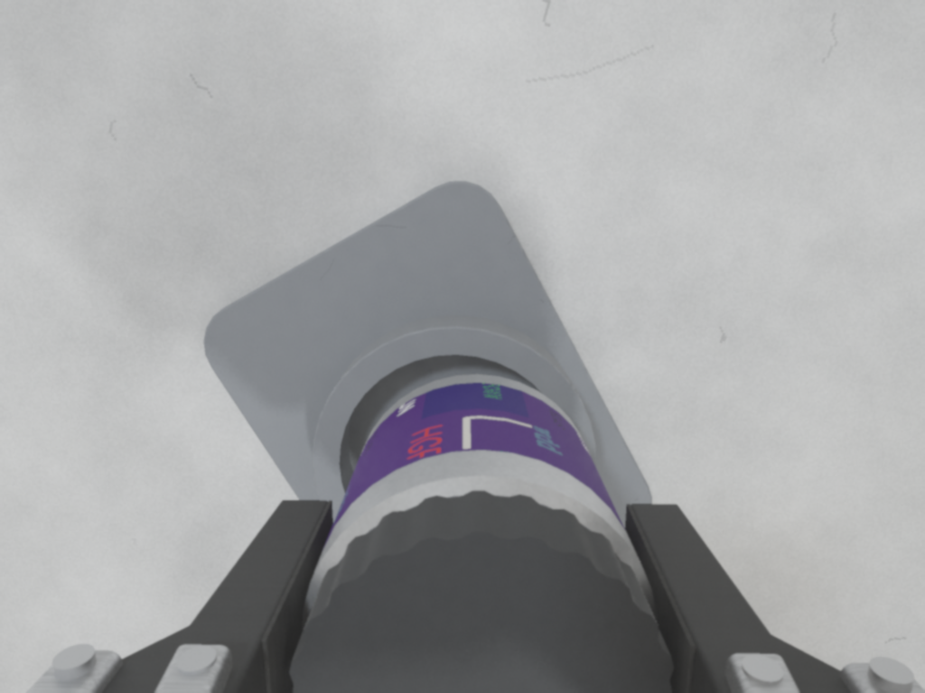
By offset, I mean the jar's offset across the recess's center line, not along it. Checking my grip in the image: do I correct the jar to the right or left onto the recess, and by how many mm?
Left, 5.1 mm
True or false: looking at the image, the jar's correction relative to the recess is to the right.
False
